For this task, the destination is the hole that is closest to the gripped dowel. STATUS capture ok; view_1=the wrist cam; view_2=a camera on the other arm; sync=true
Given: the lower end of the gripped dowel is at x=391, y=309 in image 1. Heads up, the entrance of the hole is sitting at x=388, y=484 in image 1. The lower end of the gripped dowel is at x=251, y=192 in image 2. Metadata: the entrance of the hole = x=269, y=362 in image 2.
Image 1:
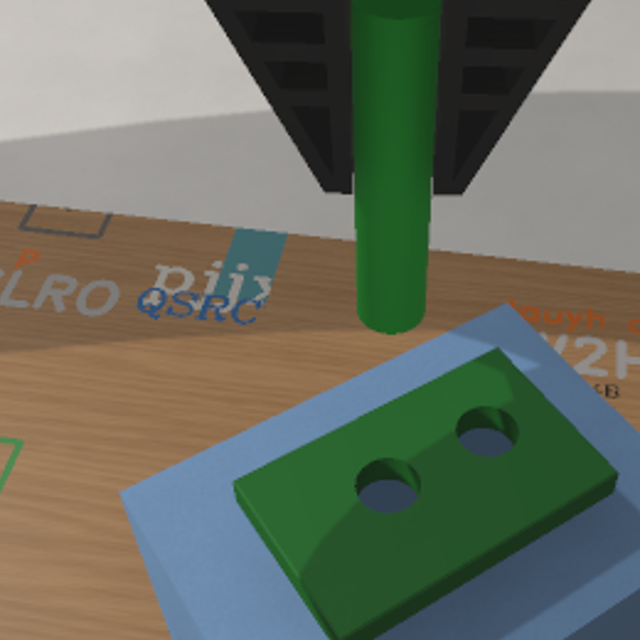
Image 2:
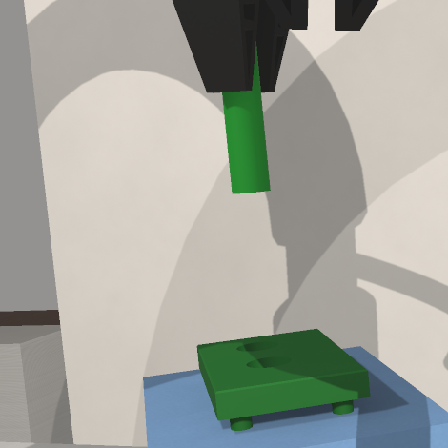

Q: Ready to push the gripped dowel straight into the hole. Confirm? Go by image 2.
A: Yes. It's lined up and straight, so guide it straight in.

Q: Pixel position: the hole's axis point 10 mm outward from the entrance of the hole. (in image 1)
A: x=388, y=449

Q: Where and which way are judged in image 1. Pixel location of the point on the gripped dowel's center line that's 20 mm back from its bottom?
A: x=393, y=193

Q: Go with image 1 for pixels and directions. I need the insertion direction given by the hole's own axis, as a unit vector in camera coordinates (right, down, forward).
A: [-0.04, 0.63, 0.77]

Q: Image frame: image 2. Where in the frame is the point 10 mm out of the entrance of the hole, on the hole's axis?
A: x=265, y=322

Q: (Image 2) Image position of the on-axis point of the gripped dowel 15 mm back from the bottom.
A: x=245, y=130

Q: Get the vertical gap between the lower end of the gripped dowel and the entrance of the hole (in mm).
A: 42.1

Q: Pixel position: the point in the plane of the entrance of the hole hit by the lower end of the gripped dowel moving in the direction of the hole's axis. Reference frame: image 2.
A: x=268, y=362

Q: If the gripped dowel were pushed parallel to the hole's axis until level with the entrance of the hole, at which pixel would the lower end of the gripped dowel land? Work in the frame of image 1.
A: x=388, y=483
